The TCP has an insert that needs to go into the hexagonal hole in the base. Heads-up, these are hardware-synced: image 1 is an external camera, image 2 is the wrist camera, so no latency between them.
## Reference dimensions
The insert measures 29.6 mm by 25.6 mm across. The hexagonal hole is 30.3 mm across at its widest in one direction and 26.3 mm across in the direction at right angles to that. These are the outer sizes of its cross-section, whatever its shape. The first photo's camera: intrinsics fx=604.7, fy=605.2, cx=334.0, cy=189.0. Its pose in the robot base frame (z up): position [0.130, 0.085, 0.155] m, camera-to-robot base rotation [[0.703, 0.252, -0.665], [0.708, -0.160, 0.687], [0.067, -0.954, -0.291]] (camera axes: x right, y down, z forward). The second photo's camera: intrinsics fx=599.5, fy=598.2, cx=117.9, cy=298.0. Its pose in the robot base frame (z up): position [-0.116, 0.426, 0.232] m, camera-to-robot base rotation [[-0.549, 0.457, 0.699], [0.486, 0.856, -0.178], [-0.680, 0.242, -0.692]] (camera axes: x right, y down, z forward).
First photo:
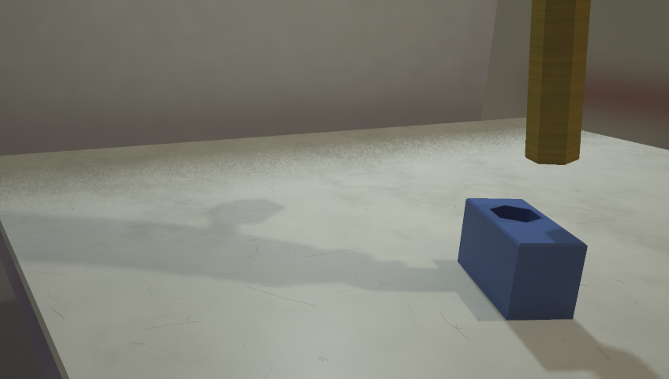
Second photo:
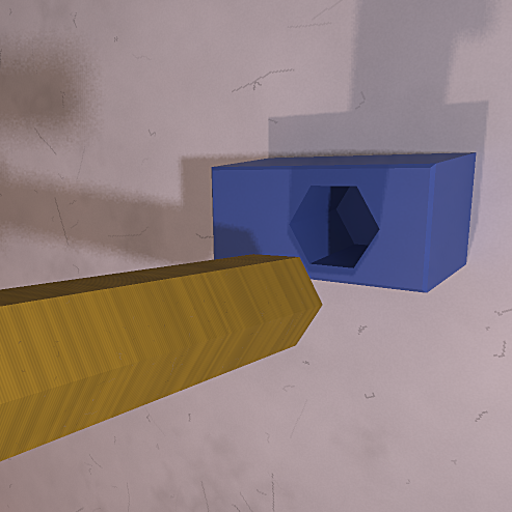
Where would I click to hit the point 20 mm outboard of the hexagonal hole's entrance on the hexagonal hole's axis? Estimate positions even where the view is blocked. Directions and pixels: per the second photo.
[303, 237]
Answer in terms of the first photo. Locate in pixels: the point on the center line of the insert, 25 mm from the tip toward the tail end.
[554, 116]
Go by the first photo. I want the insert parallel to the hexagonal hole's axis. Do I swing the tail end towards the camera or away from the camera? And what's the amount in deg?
3° away
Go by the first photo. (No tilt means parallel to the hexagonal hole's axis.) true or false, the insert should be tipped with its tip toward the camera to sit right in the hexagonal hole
true
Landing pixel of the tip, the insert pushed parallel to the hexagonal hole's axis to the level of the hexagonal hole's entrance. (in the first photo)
[541, 214]
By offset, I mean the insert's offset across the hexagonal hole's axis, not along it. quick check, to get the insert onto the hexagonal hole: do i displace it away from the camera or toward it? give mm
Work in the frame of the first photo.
toward the camera, 6 mm
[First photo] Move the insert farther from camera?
No
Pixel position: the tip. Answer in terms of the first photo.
[551, 159]
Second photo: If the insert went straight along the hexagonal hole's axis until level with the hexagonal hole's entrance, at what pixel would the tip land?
[326, 274]
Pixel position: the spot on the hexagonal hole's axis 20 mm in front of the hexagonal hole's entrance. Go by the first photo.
[520, 181]
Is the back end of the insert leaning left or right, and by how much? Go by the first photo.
Left, 6°
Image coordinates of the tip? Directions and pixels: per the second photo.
[275, 298]
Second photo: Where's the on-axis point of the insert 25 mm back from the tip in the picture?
[229, 310]
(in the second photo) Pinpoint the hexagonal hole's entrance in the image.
[332, 226]
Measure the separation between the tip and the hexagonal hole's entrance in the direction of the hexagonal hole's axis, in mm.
34
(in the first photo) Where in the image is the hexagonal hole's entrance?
[515, 213]
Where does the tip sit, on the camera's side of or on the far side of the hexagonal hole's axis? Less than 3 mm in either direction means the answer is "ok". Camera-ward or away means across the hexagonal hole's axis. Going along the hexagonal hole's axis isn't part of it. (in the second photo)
Far side
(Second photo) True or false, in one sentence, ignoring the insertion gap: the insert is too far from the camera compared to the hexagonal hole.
True, it is too far from the camera.
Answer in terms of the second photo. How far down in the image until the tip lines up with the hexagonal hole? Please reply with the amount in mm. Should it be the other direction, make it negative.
-14
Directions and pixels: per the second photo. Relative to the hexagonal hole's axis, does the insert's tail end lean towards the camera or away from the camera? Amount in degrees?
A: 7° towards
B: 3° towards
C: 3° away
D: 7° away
B
